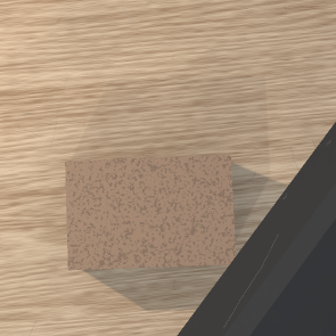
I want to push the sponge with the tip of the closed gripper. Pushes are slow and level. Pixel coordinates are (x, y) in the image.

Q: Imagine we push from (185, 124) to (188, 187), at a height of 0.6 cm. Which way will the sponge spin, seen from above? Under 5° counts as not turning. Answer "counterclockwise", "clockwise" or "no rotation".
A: clockwise
